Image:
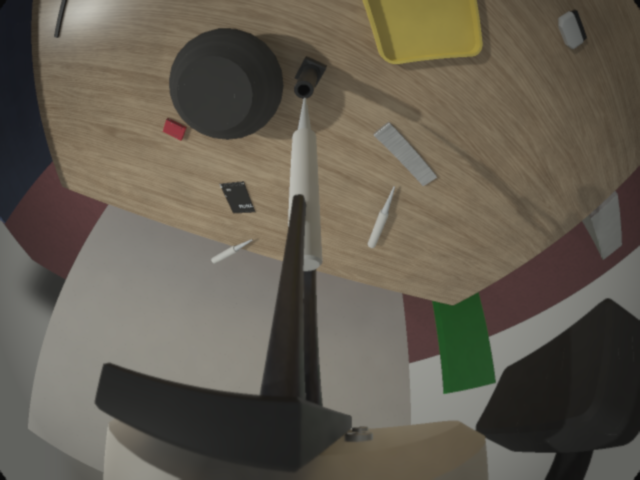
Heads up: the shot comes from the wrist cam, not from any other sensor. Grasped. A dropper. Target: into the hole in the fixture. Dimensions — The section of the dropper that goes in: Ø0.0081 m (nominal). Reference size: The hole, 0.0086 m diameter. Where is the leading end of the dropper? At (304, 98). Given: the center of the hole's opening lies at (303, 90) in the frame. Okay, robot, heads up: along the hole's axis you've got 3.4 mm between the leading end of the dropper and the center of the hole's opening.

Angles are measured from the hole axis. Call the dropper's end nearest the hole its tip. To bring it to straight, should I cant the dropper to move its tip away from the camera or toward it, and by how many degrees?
Tip away from the camera, 6°
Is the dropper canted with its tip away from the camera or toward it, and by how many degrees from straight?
Tip toward the camera, 6°
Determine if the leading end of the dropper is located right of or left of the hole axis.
right
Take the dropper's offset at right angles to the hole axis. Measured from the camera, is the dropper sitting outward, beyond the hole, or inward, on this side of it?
Outward
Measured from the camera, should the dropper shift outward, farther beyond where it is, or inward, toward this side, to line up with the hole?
Inward
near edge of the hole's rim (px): (305, 84)
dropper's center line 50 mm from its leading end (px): (304, 143)
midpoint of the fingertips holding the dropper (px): (305, 221)
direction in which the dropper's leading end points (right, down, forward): [-0.04, -0.87, 0.49]
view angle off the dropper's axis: 27 degrees
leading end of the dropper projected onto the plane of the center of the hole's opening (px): (305, 97)
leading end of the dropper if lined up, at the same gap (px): (303, 91)
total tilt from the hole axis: 10 degrees
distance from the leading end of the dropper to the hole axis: 5 mm
